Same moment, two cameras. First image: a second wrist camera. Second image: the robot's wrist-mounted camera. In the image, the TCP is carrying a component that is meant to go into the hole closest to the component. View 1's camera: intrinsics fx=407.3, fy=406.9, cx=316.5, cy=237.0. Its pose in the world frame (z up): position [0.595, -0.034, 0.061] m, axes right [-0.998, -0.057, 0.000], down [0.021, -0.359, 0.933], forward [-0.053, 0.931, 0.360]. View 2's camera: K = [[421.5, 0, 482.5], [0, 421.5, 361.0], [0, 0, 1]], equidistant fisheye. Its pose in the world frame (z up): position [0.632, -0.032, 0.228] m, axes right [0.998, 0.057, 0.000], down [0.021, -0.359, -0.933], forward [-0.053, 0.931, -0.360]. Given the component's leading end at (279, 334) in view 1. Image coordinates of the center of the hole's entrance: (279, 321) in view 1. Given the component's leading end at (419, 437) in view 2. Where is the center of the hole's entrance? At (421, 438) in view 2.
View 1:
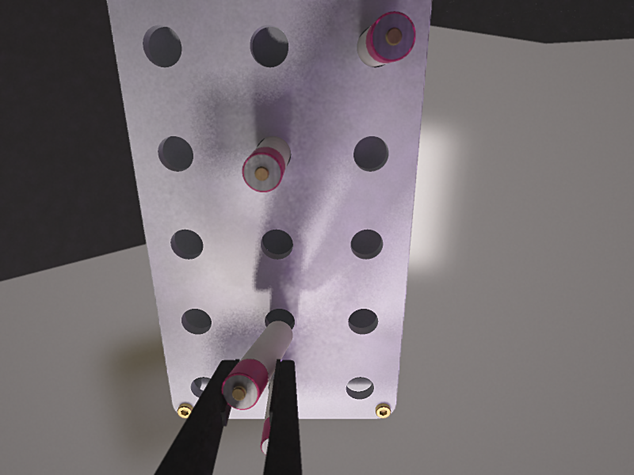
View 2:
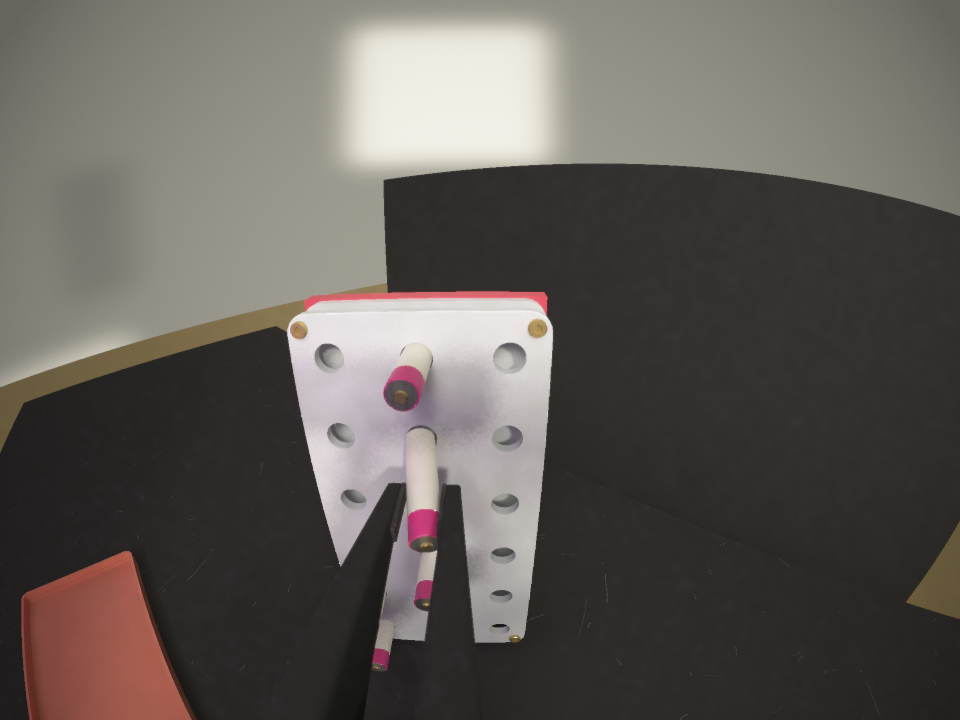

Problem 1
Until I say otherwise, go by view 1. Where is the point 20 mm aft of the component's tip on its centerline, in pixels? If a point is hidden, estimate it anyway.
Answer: (264, 355)
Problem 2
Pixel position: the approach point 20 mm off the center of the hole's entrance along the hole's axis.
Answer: (274, 355)
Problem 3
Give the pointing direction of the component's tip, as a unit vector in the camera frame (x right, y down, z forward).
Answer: [0.15, -0.12, 0.98]
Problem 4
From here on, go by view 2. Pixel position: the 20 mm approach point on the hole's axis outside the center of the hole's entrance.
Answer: (414, 469)
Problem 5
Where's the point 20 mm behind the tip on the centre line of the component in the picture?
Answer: (422, 481)
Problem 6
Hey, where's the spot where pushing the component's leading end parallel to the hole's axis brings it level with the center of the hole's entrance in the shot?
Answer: (421, 432)
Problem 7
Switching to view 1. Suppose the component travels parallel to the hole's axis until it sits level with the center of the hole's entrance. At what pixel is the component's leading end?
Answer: (280, 327)
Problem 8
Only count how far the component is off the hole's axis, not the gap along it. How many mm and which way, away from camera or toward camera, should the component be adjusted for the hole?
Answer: 3 mm toward the camera.
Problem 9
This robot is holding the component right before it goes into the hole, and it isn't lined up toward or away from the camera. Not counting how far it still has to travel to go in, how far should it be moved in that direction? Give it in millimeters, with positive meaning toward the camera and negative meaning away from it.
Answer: +3 mm
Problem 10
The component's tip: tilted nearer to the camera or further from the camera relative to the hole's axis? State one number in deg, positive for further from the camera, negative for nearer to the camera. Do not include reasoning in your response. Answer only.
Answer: 12.9
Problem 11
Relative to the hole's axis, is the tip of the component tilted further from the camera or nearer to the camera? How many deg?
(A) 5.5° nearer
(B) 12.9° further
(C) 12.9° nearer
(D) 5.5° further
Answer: B
